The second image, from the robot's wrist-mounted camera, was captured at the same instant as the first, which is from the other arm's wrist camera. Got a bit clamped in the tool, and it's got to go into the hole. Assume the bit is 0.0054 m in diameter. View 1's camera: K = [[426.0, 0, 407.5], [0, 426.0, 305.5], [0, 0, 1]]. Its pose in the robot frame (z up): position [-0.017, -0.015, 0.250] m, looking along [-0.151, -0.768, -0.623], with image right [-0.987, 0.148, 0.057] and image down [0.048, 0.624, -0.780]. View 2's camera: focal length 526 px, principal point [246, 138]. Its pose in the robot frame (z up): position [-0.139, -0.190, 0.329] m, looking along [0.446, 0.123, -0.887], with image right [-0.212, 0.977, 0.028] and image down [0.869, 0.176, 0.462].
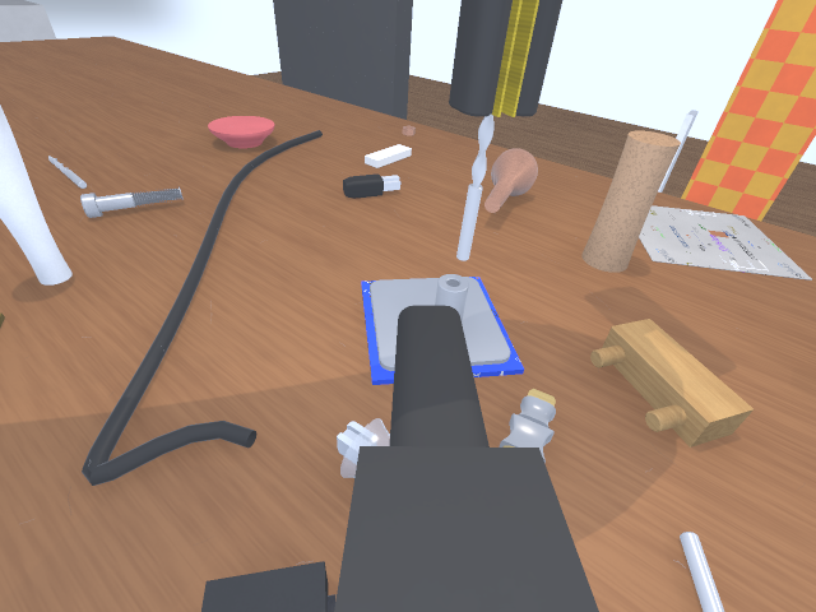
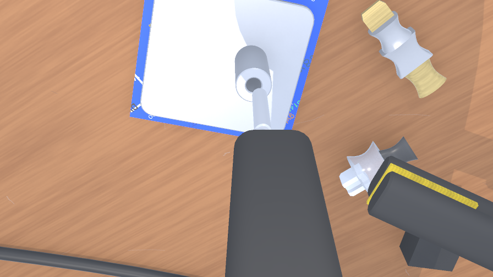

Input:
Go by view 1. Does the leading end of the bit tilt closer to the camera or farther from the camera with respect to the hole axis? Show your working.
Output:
If it were straight, the bit would be seen about 59° from end-on
It's seen about 61° from end-on
Its back end leans 61 - 59 = 2° farther from the camera, so its leading end points closer to the camera
Answer: closer
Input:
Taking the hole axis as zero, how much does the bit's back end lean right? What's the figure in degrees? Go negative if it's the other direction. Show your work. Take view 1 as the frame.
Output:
Leading end at [462, 258]
50 mm back along its center line: [484, 138]
If it were straight, that would be at [481, 139]
The difference has a component of 2.8 px right
At about 2.8 px/mm, that's 2.8 / 2.8 = 1.0 mm
Its back end leans asin(1.0 / 50) = 1° that way, so its leading end points left
Answer: 1
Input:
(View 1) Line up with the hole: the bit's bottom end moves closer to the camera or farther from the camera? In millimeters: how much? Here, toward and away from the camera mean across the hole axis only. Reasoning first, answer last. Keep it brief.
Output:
View 1: leading end at [462, 258], hole at [453, 282]
View 2: leading end at [259, 94], hole at [253, 85]
Let g be the gap along the axis, d the offset away from view 1's camera, and s the offset to the right in view 1
s ≈ 2.4 mm
In view 1 it looks 10.8 mm out along the axis: 0.82 g + 0.57 d = 10.8
In view 2 it looks 3.5 mm out along the axis: 0.37 g - 0.56 d - 0.74 s = 3.5
Solving: g = 13.5 mm, d = -0.5 mm
Answer: farther, 0.5 mm
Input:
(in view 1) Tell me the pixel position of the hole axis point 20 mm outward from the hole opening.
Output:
[459, 243]
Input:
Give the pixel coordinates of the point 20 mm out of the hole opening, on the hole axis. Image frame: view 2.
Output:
[256, 106]
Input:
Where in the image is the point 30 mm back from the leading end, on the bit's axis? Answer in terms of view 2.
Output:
[262, 128]
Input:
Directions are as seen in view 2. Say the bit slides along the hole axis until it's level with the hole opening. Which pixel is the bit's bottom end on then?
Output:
[257, 81]
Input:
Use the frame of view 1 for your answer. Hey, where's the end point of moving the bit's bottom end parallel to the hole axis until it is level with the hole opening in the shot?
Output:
[458, 283]
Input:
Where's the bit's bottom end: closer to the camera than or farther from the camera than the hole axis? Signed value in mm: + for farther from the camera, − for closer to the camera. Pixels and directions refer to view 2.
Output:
-1.6
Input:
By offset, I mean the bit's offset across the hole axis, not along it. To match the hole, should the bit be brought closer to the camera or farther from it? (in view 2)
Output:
Farther
